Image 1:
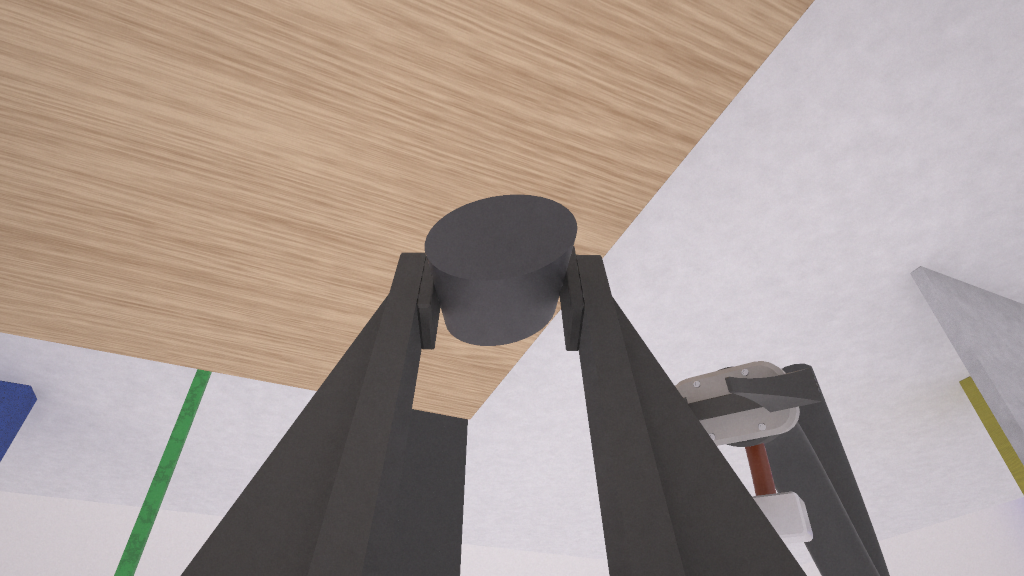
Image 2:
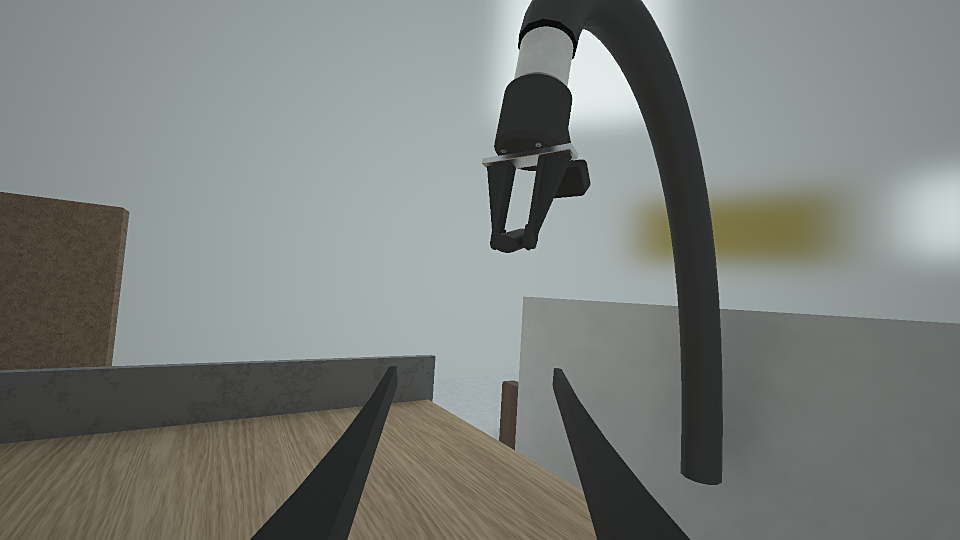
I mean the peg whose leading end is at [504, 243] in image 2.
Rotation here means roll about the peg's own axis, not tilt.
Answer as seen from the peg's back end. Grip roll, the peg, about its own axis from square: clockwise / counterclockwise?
Counterclockwise
